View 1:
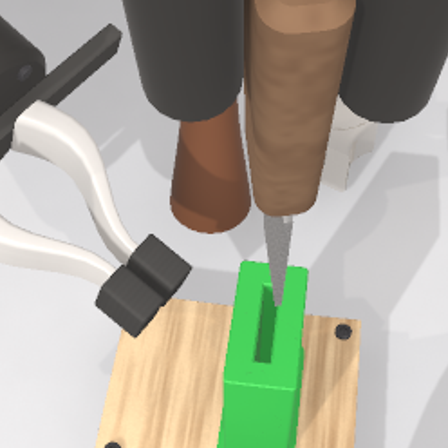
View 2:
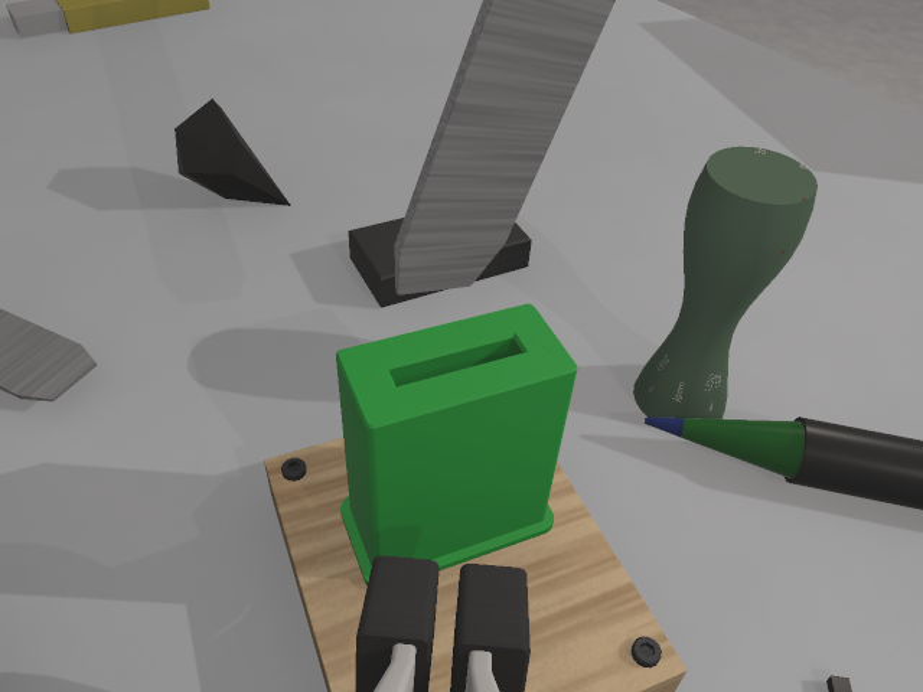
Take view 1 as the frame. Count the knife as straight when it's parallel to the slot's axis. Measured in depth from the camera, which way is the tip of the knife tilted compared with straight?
Away from the camera
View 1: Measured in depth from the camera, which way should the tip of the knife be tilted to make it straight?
Toward the camera
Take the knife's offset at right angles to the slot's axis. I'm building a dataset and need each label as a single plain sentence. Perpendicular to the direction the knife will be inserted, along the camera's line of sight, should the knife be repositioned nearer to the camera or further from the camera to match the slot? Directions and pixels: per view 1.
It should be repositioned nearer to the camera.
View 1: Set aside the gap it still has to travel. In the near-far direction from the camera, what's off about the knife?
It's too far from the camera.
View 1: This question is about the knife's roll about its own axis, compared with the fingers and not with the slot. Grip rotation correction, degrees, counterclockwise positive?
-7.2°
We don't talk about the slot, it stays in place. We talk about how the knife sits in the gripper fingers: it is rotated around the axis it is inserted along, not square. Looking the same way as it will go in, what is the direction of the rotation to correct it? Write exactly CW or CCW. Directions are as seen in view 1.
CW
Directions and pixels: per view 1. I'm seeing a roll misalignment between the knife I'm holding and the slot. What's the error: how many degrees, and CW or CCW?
14.4° CCW
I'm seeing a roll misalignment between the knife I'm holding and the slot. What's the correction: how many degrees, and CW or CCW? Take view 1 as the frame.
14.4° CW
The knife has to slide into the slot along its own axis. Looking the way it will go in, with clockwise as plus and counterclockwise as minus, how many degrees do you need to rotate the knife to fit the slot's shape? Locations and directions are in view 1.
+14.4°
